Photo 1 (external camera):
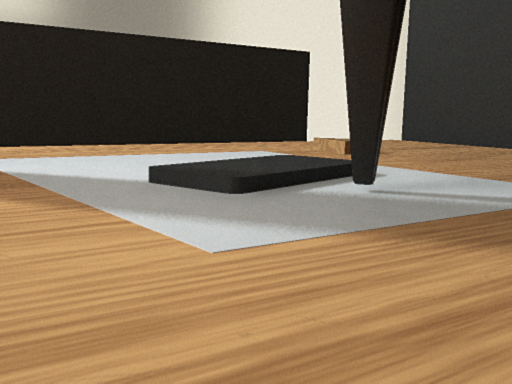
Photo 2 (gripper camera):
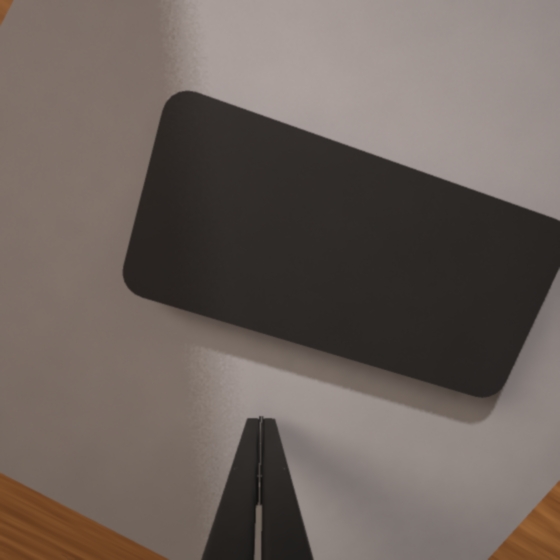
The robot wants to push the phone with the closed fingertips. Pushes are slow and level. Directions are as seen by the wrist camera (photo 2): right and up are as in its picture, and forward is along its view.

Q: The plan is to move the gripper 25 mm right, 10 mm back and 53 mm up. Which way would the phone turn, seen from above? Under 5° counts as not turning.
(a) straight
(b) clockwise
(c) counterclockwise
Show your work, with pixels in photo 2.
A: The push goes from (260, 427) to (326, 293).
In photo 2, it goes mostly up.
The center of mass is at (346, 256).
The push's line passes through the center of mass.
Pushing up, through the center of mass, slides it with almost no turn.
Answer: a
